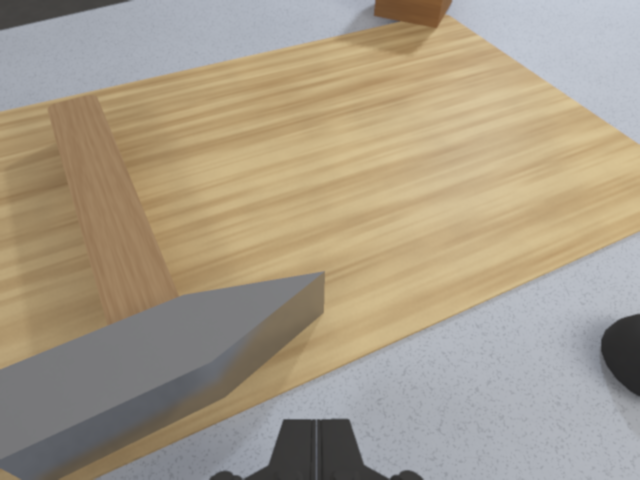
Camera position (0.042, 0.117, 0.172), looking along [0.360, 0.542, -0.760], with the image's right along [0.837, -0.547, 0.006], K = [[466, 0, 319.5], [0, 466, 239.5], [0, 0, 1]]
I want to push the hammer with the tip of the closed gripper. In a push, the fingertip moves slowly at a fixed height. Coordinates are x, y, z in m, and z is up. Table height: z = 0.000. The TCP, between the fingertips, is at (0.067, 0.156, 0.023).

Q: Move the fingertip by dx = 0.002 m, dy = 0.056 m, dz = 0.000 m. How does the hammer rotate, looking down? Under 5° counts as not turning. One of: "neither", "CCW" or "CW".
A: CCW
